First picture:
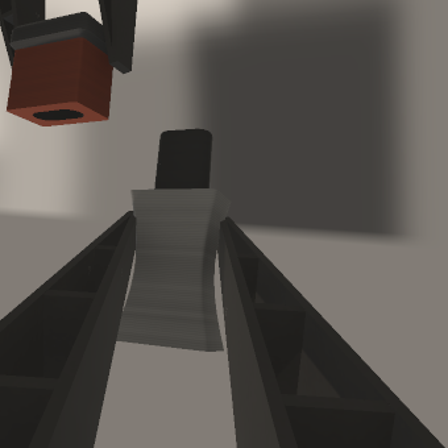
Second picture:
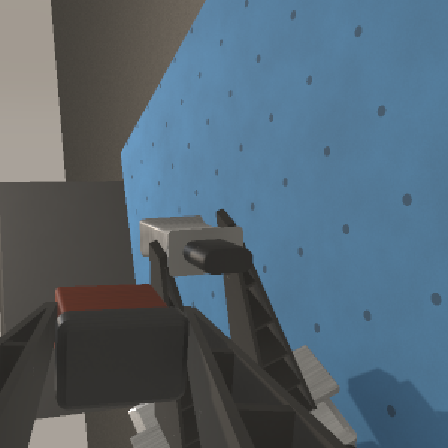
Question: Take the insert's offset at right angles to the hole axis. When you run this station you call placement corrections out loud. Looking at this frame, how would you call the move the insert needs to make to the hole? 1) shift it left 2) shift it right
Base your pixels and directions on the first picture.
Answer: 1
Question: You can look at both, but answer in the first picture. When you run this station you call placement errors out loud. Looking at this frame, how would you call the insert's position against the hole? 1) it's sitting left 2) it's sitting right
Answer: 2
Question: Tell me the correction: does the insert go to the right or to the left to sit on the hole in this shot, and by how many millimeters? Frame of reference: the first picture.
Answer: To the left, 32.6 millimeters
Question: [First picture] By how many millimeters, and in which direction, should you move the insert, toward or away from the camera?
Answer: 7.7 mm away from the camera
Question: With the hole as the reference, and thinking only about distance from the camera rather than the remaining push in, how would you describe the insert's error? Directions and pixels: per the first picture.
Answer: Closer to the camera than the target
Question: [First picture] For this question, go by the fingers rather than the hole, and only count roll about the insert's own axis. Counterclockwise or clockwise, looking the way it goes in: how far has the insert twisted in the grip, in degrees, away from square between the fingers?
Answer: counterclockwise, 21.9 degrees
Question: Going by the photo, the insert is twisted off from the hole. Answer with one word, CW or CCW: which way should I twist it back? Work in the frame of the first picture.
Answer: CCW
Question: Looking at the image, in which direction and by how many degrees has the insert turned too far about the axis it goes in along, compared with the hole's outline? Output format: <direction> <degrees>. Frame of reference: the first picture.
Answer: clockwise 3.1
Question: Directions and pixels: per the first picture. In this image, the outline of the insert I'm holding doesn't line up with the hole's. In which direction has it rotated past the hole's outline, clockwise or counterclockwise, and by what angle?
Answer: Clockwise, 3.1°.
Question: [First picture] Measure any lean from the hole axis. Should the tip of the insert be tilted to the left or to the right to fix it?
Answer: The tip should be tilted to the left.
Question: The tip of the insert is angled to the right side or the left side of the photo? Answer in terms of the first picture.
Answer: It is angled to the right side.
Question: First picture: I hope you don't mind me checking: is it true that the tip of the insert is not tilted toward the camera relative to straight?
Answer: Yes
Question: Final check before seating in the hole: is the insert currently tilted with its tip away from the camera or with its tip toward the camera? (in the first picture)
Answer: It is tilted with its tip 5.1° away from the camera.
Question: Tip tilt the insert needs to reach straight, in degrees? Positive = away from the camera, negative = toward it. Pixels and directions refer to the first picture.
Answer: -5.1°
